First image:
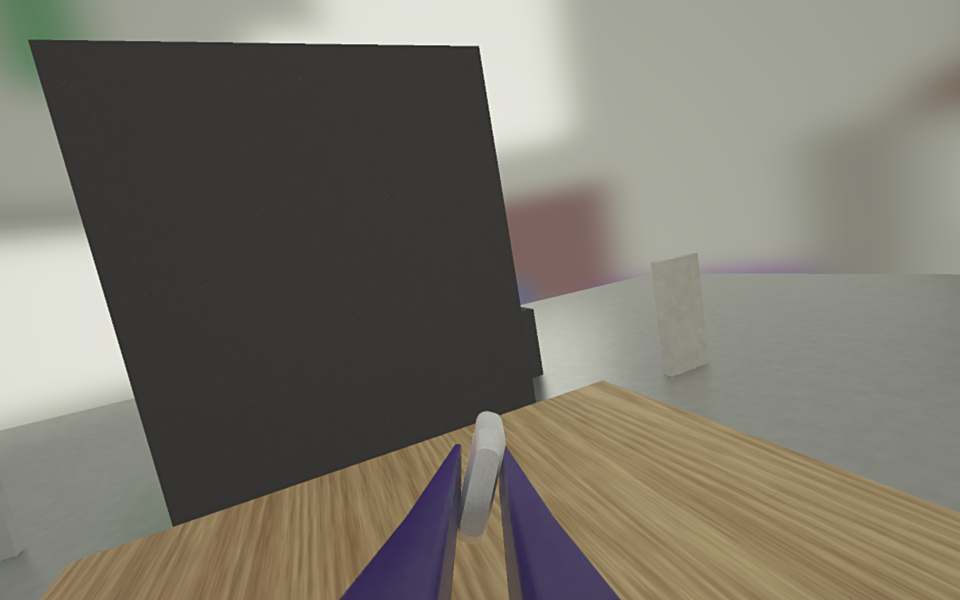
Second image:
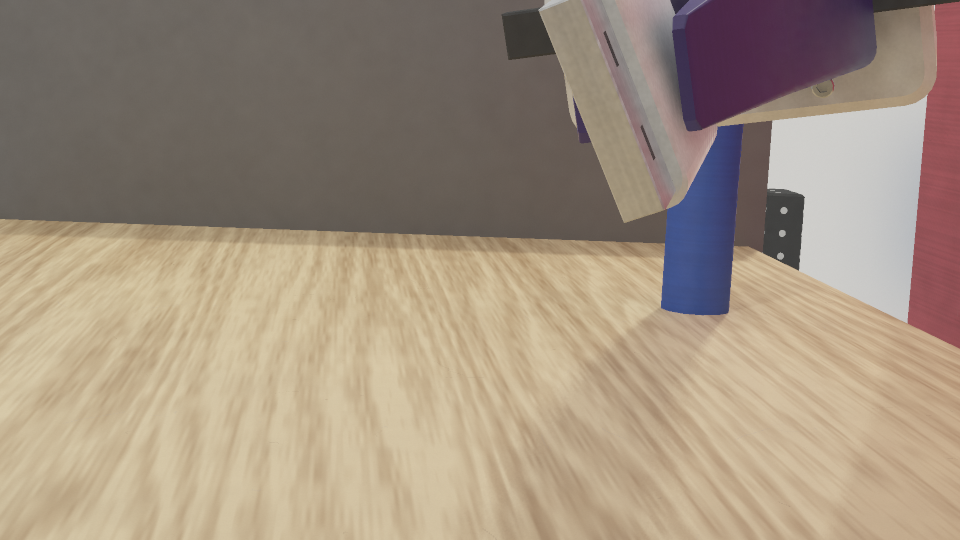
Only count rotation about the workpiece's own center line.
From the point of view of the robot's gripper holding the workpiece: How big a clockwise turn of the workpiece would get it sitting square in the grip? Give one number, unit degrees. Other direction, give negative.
-13
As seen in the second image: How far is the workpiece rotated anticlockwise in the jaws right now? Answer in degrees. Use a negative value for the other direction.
13
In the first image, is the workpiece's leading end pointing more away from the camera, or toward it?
Away
